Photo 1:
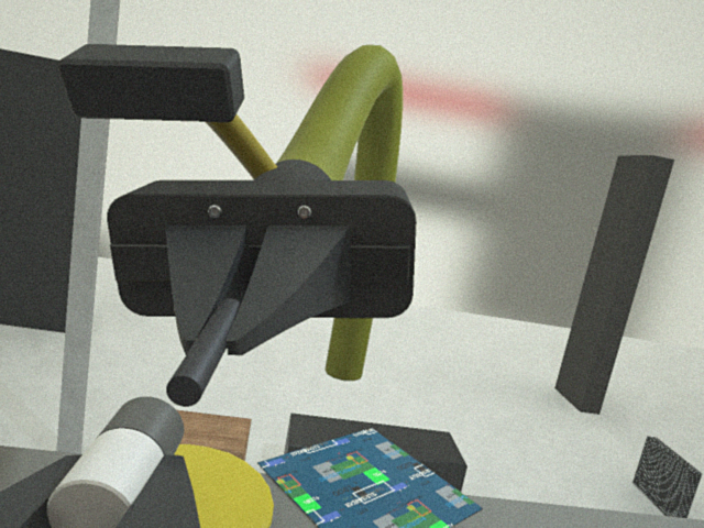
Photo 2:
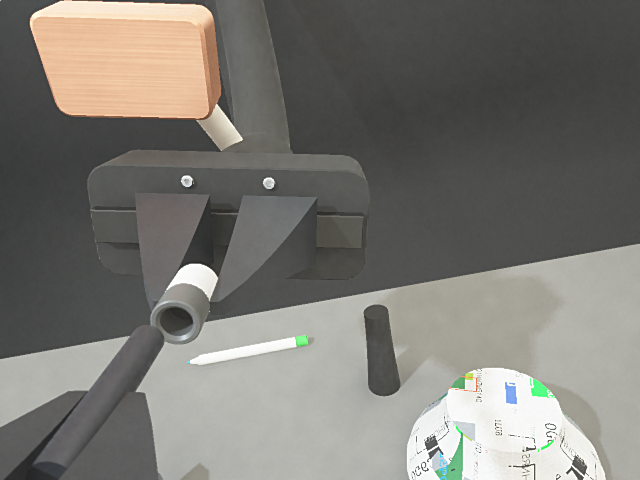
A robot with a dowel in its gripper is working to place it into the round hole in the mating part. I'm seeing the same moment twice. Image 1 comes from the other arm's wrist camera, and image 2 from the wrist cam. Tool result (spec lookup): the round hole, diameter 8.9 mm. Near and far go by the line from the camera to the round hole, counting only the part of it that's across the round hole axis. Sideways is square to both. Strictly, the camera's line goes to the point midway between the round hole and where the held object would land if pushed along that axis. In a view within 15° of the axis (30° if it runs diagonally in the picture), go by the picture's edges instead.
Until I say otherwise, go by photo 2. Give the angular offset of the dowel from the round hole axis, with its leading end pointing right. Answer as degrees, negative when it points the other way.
2

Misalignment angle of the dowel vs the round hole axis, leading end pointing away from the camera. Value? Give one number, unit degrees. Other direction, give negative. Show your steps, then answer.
Leading end at [148, 339]
30 mm back along its center line: [89, 425]
If it were straight, that would be at [92, 431]
The difference has a component of 3.9 px towards the camera
At about 4.23 px/mm, that's 3.9 / 4.23 = 0.9 mm
Its back end leans asin(0.9 / 30) = 2° that way, so its leading end points away from the camera
=> 2
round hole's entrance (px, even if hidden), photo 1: [150, 425]
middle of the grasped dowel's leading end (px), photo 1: [183, 391]
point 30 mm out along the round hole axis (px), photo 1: [196, 355]
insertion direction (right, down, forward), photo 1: [-0.01, 0.29, -0.96]
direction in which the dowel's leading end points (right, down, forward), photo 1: [-0.02, 0.33, -0.95]
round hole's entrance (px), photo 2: [175, 323]
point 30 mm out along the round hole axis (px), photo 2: [133, 401]
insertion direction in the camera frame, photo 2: [-0.01, -0.36, 0.93]
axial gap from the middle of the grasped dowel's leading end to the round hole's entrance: 9.9 mm
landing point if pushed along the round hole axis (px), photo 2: [161, 317]
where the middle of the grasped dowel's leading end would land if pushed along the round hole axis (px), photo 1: [167, 418]

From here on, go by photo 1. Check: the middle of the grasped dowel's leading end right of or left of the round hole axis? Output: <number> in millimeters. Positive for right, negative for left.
2.0
